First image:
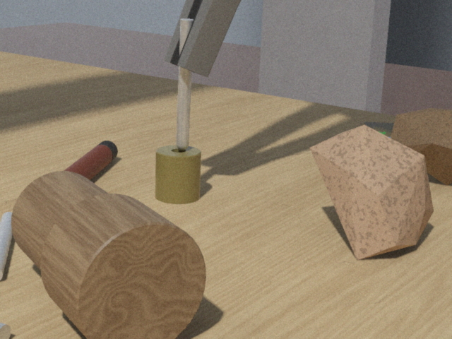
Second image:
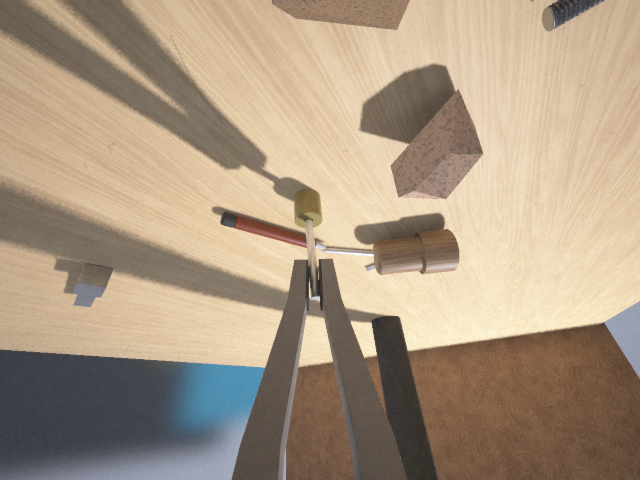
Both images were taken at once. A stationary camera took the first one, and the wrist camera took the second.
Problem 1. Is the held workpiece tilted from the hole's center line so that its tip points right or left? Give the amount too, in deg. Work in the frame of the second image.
Left, 2°

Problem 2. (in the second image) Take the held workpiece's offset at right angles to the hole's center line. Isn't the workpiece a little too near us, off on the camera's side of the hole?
Yes

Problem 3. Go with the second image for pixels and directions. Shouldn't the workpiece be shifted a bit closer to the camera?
No
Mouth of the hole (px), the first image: (178, 150)
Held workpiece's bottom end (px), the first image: (182, 149)
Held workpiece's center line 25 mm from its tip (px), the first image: (184, 88)
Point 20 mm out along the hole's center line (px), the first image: (179, 101)
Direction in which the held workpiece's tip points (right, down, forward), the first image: [-0.05, 0.95, 0.31]
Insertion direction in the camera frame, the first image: [-0.04, 0.96, 0.28]
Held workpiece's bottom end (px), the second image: (308, 219)
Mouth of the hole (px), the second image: (308, 221)
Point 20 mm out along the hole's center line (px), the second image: (309, 247)
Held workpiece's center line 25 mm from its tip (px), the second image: (311, 254)
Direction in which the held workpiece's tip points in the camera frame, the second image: [-0.10, -0.85, 0.52]
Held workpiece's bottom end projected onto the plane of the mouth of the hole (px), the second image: (308, 219)
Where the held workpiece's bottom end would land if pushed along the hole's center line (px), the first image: (182, 150)

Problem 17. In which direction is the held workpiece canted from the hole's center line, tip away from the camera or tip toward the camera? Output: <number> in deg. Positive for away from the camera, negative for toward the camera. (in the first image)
2

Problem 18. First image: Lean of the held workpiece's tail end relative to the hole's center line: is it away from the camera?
No
